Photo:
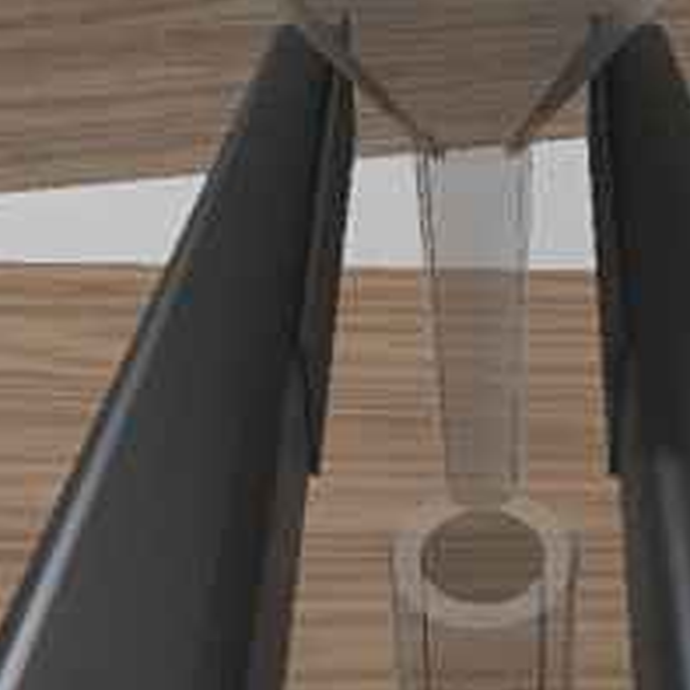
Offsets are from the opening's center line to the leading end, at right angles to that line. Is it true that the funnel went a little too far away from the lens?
No
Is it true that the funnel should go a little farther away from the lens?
Yes
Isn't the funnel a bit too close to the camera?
Yes
